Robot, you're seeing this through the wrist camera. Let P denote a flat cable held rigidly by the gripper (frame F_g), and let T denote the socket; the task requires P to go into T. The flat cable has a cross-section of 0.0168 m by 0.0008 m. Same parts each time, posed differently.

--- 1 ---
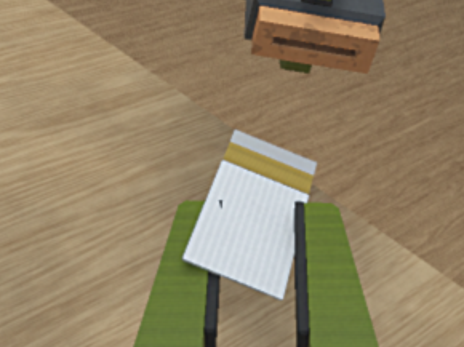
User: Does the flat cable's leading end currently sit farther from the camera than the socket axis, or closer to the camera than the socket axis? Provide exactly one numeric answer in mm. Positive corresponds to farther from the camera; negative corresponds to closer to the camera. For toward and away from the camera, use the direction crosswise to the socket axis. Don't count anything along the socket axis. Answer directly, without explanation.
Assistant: +5.3
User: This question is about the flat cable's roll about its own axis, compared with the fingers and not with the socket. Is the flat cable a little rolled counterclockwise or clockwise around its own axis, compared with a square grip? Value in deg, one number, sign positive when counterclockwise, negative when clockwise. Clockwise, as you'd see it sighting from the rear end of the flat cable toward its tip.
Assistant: -18
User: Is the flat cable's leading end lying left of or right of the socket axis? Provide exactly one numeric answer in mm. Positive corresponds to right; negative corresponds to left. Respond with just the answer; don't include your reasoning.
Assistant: -8.4
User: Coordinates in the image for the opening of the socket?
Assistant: [315, 47]
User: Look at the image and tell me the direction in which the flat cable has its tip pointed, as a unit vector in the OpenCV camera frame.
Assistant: [0.21, -0.46, 0.86]

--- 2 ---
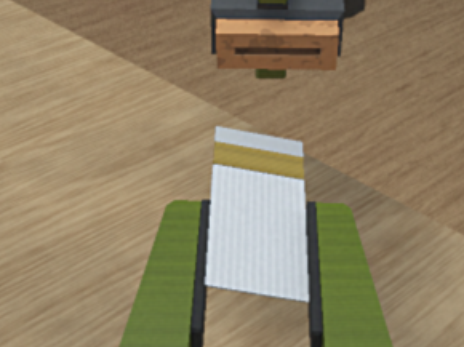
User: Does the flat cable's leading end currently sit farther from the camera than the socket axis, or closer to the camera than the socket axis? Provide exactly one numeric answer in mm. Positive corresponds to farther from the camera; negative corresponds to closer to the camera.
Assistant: +2.7
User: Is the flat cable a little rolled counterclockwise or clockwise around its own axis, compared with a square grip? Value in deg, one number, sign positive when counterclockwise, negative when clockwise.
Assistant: -13
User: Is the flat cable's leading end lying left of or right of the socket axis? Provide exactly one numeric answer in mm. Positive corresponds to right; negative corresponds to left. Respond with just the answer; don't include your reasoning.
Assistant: -3.5
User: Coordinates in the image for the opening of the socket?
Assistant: [276, 52]
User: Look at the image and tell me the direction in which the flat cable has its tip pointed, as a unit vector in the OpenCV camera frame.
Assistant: [0.02, -0.59, 0.81]

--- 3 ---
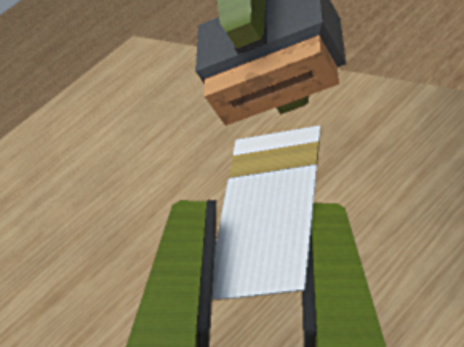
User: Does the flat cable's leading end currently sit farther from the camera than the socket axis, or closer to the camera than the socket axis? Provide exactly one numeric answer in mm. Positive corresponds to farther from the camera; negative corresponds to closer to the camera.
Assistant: +2.1
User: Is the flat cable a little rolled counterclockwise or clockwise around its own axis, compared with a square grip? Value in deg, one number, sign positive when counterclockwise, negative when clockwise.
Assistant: +20
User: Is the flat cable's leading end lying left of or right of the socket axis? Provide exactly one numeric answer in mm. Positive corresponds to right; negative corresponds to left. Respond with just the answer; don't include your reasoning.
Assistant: +1.0
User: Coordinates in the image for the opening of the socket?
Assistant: [271, 90]
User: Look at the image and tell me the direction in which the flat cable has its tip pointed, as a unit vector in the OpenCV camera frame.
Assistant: [0.14, -0.61, 0.78]

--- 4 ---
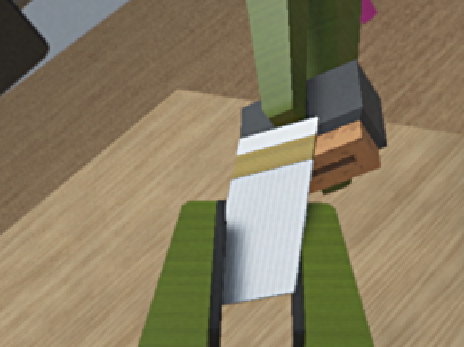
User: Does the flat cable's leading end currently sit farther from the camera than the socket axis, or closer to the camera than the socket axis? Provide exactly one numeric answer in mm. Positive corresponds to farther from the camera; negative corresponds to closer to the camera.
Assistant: -15.2
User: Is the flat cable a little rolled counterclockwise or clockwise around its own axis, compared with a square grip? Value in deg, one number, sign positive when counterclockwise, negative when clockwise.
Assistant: +31
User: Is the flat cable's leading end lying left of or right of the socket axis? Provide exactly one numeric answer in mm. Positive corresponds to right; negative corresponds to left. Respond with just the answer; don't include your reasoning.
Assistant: -6.5
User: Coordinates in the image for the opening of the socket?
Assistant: [314, 174]
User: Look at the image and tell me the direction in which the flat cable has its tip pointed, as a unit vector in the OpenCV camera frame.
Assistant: [0.16, -0.67, 0.73]

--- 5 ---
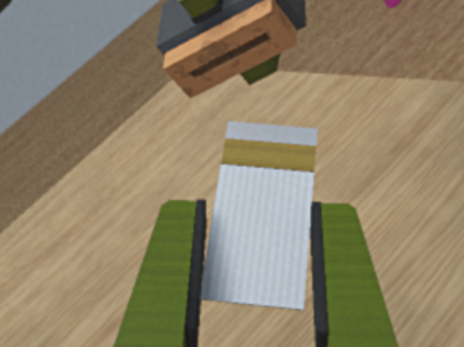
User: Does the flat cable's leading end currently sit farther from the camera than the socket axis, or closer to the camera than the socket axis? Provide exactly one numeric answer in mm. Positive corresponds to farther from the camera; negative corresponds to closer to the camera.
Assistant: +6.8
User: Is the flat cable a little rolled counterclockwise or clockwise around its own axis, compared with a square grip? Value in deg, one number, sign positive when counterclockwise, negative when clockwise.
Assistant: 0
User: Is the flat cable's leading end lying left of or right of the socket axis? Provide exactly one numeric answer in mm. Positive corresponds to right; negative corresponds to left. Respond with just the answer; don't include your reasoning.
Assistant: +8.6
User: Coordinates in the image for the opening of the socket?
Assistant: [229, 56]
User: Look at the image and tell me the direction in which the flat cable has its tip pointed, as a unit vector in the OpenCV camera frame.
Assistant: [0.12, -0.71, 0.70]

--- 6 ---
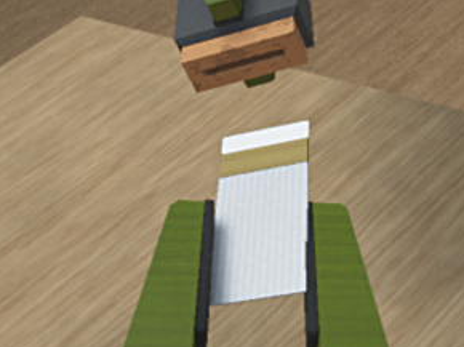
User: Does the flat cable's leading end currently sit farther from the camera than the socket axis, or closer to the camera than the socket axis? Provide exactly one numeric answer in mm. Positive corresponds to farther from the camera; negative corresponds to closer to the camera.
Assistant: -3.4
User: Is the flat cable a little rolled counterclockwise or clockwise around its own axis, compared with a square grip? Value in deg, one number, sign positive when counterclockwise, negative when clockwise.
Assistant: +20
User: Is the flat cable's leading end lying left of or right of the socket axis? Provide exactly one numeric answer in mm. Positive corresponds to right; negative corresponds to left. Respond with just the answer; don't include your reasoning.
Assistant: +4.3
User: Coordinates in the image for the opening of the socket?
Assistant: [243, 63]
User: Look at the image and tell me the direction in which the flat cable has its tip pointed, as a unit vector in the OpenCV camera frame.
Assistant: [0.07, -0.65, 0.76]

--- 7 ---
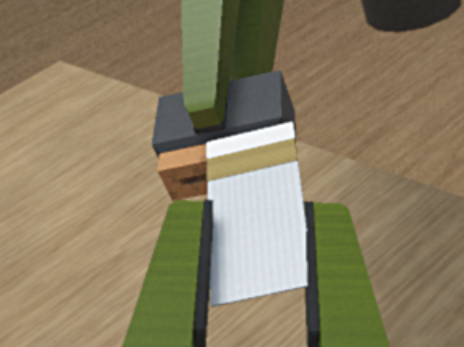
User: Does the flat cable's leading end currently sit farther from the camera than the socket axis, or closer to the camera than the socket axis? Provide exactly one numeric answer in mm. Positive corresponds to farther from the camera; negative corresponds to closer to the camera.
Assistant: -15.7
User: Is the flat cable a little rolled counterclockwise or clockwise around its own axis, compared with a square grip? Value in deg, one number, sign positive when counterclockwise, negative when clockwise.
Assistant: +16
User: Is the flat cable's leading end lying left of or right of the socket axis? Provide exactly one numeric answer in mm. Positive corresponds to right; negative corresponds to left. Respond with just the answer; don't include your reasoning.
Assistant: +4.9
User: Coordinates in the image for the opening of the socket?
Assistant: [222, 174]
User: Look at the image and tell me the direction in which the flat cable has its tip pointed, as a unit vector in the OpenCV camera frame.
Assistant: [-0.04, -0.61, 0.79]

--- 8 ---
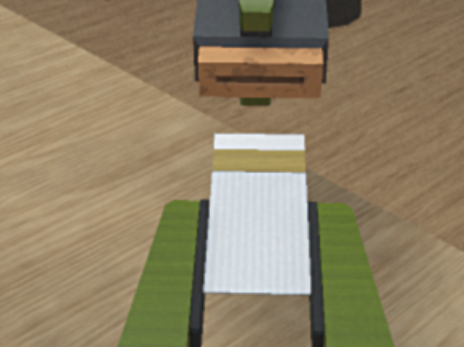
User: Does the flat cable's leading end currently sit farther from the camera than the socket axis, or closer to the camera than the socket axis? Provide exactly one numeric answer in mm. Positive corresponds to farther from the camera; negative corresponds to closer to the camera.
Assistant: 0.0
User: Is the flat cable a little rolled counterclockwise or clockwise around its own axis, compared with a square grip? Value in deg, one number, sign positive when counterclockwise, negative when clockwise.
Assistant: 0
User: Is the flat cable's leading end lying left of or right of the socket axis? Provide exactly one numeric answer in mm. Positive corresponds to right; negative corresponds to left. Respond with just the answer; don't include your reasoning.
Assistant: 0.0
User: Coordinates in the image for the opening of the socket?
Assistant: [260, 80]
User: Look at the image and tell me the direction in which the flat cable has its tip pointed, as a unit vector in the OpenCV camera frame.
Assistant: [0.03, -0.59, 0.81]
